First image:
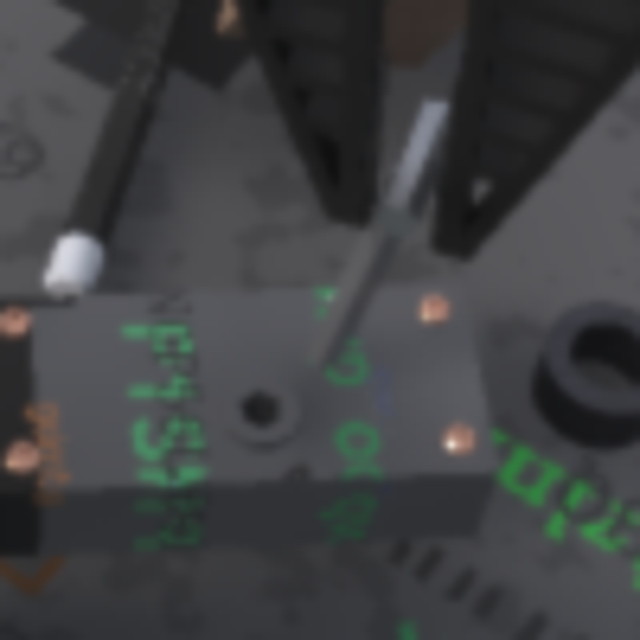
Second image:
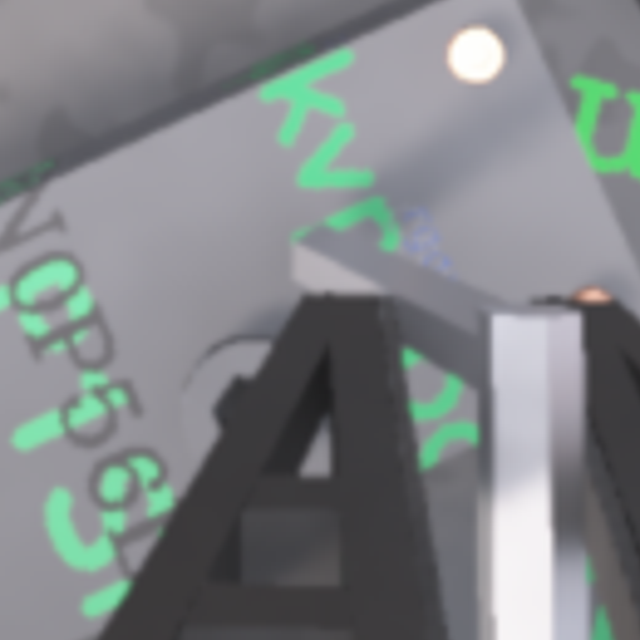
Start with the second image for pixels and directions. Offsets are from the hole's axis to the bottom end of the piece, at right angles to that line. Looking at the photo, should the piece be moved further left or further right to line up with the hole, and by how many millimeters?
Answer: Further left, 6 mm

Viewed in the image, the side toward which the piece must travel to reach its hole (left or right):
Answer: Left

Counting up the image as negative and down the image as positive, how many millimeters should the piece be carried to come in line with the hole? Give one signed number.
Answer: +13 mm

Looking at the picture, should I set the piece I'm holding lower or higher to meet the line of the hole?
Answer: lower

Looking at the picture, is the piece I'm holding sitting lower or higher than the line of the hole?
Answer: higher

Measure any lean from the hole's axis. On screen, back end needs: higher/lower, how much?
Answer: Lower, 4.2°

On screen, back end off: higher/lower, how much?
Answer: Higher, 4.2°

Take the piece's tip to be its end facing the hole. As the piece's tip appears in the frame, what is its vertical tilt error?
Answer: Tip tilted down

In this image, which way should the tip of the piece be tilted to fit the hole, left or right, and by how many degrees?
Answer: Right, 8.5 degrees

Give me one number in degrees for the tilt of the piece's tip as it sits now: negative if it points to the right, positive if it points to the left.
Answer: +8.5°
